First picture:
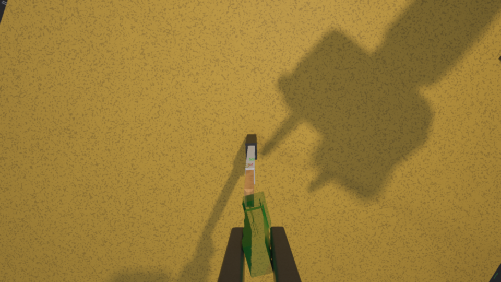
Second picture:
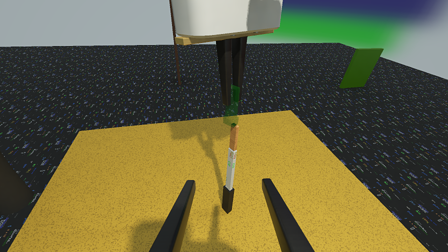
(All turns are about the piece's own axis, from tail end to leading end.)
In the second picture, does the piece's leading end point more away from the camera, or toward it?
Away
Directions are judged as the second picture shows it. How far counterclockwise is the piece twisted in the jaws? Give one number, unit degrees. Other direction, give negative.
13
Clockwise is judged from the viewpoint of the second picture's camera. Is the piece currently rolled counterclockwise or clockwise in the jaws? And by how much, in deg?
13° counterclockwise
